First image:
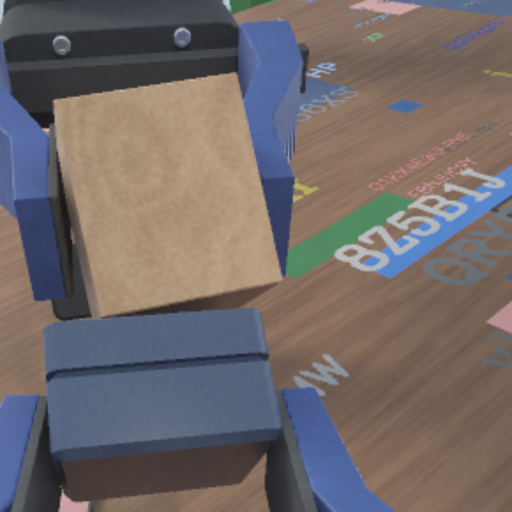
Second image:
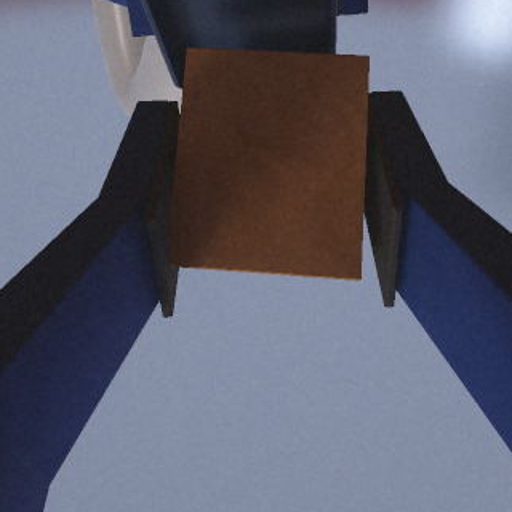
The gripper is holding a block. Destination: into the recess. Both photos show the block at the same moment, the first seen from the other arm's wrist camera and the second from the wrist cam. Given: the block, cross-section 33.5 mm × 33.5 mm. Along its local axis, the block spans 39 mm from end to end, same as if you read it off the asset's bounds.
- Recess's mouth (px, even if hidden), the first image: (149, 356)
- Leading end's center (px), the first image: (180, 312)
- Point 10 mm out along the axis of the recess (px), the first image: (143, 311)
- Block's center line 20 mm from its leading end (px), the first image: (158, 215)
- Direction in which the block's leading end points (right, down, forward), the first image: [0.22, 0.98, 0.00]
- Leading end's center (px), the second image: (282, 73)
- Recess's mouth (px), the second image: (246, 38)
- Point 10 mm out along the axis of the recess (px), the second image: (247, 78)
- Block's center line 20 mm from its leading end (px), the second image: (276, 169)
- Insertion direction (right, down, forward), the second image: [-0.04, -0.86, 0.52]
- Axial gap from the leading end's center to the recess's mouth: 9 mm
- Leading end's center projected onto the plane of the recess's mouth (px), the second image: (281, 39)
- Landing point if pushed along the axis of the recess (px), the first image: (186, 351)

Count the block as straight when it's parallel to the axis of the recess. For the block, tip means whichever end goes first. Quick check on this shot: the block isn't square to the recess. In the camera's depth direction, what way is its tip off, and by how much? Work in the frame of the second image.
Toward the camera, 19.1°

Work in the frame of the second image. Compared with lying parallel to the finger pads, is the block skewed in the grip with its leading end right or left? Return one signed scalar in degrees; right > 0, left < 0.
6.3

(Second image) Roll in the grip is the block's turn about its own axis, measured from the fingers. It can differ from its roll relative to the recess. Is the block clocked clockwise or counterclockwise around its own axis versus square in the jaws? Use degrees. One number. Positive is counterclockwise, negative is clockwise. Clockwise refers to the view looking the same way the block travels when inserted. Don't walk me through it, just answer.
4.1

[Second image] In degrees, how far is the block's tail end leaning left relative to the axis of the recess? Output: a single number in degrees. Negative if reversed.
6.1

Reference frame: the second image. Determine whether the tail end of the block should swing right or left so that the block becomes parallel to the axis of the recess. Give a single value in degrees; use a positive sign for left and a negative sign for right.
-6.1

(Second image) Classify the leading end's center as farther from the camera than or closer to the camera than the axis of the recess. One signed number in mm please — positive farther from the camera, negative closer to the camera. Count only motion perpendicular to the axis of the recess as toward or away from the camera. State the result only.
1
